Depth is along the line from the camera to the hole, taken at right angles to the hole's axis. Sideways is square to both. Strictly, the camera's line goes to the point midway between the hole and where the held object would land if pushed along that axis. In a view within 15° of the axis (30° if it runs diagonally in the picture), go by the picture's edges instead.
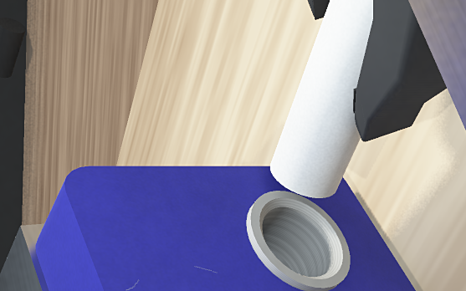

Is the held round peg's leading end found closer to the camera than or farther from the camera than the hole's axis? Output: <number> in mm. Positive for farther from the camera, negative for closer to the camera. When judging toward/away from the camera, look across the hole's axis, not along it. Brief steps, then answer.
Leading end at [304, 175], hole at [303, 236]
Gap along the axis ≈ 3.1 mm
Pushed straight in, it lands at [298, 182]
Its miss has a component of 37.8 px farther from the camera
Scale that way ≈ 2.01 px/mm
Offset = 37.8 / 2.01 = 18.8 mm
Final answer: 18.8

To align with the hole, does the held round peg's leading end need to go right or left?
Right

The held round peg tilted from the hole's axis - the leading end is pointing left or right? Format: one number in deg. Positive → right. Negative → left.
16

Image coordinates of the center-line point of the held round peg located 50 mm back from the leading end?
[369, 18]

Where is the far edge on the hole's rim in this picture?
[318, 217]

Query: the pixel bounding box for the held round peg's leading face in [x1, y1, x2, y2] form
[270, 155, 337, 198]

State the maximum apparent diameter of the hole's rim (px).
85 px

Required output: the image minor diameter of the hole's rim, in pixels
53 px

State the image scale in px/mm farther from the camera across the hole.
2.2

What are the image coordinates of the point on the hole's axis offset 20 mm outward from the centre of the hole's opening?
[345, 192]

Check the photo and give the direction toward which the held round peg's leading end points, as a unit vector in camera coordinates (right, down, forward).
[-0.37, 0.77, 0.52]

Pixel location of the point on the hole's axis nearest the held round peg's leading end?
[309, 230]

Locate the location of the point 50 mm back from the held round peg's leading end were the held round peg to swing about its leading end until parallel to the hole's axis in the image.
[412, 50]

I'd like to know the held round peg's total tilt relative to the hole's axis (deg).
16°

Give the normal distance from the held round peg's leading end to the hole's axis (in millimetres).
22.1 mm
